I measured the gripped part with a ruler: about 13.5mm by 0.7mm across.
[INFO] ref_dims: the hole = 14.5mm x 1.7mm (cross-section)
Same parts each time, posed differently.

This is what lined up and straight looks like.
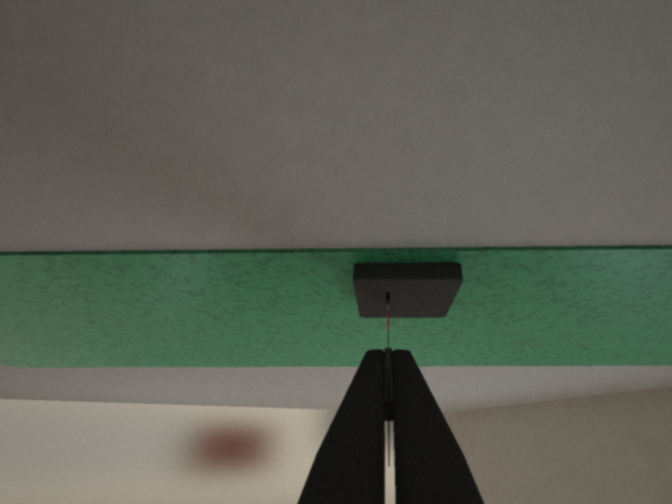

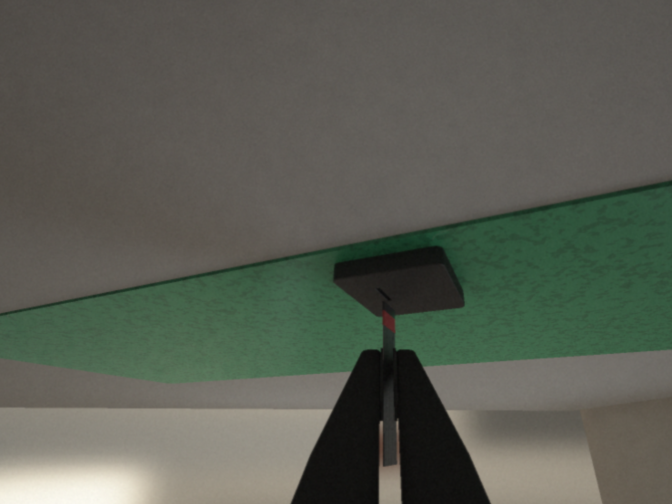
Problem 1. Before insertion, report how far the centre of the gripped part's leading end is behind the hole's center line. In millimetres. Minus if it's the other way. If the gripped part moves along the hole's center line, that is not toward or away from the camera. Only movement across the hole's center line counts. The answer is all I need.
+7.8
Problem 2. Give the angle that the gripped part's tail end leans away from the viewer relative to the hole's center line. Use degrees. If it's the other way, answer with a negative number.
0
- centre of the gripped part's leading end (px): [389, 306]
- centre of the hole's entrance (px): [383, 294]
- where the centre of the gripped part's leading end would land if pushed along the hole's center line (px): [388, 301]
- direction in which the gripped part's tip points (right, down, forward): [0.00, -0.88, 0.47]

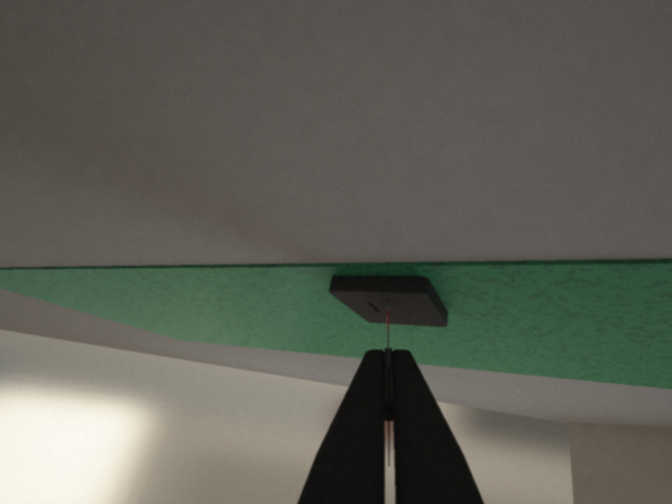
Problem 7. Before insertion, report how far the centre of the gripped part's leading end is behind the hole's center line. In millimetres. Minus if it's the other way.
-9.8
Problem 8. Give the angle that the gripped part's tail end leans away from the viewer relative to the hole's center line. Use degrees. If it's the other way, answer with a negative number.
-3
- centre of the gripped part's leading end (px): [387, 306]
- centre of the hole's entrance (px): [373, 307]
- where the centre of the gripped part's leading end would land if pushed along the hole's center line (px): [388, 303]
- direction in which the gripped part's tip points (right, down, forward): [0.00, -0.88, 0.47]

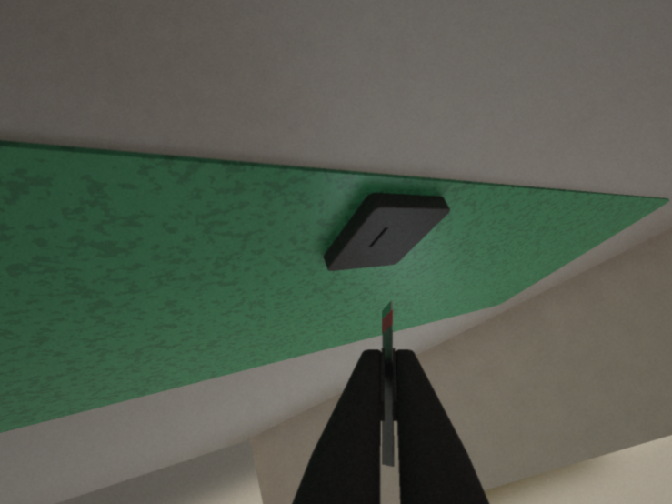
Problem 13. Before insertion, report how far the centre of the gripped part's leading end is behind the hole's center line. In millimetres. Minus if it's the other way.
+9.1
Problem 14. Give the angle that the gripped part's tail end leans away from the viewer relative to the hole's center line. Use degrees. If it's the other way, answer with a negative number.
-6
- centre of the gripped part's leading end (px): [387, 306]
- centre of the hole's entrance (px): [378, 237]
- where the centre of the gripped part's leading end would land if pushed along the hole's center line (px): [365, 252]
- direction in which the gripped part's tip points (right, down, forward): [0.00, -0.88, 0.47]

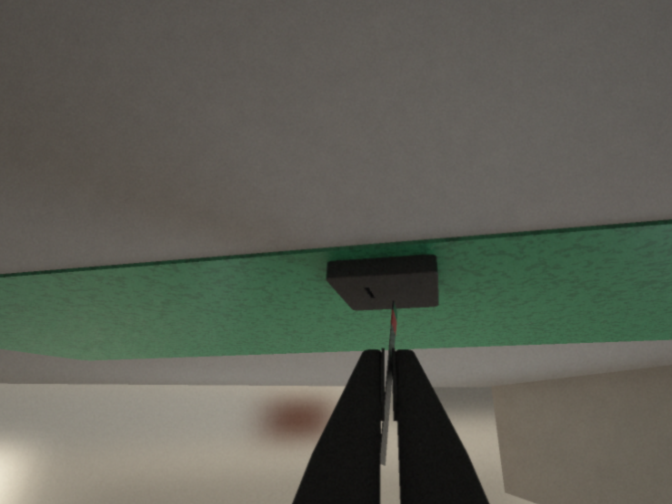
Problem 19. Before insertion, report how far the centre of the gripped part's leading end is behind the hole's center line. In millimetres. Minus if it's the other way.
+4.6
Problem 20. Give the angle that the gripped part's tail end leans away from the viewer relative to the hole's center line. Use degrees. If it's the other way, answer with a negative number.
-9
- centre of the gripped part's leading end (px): [395, 307]
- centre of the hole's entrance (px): [369, 293]
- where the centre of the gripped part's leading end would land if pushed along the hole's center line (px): [394, 296]
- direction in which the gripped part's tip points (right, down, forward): [0.10, -0.83, 0.55]

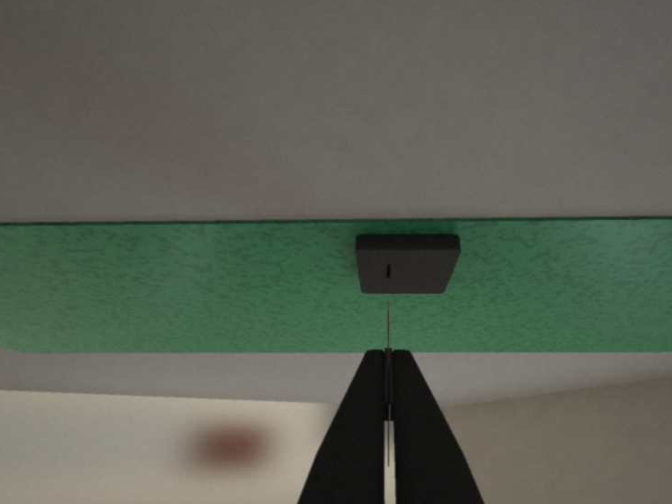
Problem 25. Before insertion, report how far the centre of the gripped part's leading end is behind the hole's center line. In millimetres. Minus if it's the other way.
+0.2
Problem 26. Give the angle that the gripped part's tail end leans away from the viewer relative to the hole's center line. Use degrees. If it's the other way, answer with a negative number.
0
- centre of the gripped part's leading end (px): [388, 306]
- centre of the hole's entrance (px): [388, 271]
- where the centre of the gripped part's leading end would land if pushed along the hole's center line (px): [388, 271]
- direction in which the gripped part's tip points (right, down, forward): [0.01, -0.88, 0.47]

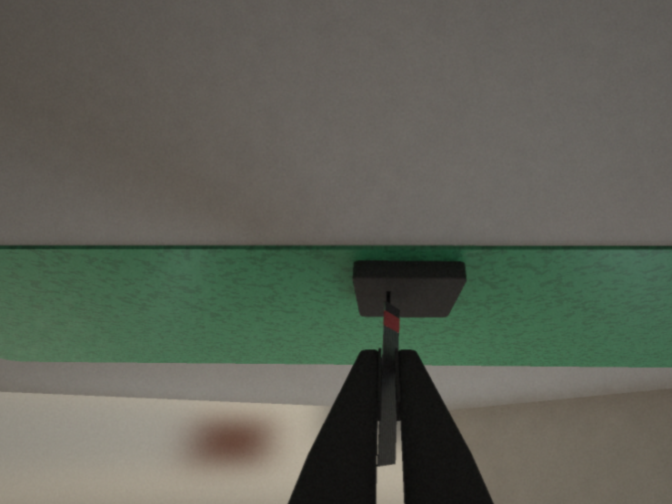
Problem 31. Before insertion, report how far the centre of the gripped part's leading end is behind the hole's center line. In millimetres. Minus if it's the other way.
+3.8
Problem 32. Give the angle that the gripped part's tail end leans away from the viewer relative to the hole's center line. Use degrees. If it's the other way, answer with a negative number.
+1
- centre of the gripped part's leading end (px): [392, 305]
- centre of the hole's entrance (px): [388, 297]
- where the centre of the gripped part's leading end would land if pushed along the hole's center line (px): [392, 300]
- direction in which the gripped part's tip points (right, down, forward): [0.05, -0.90, 0.44]

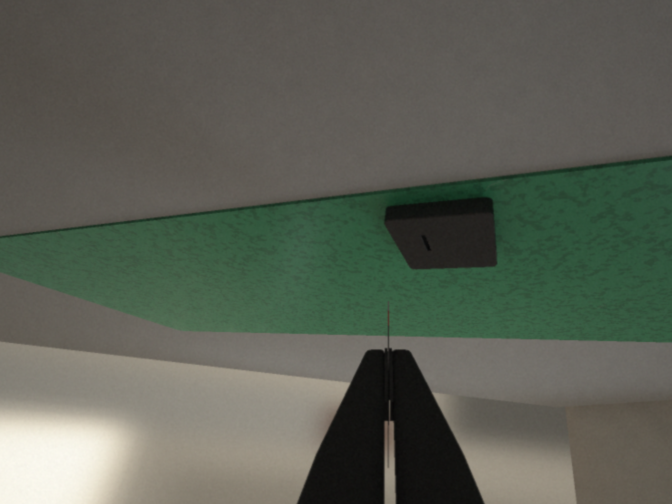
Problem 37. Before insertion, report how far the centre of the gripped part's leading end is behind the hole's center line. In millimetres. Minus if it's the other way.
+5.9
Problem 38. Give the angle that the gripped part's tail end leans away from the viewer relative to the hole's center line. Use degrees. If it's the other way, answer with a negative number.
+3
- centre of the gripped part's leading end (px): [388, 305]
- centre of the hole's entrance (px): [426, 243]
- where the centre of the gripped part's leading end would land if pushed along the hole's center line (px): [394, 247]
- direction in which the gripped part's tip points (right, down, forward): [0.01, -0.92, 0.40]
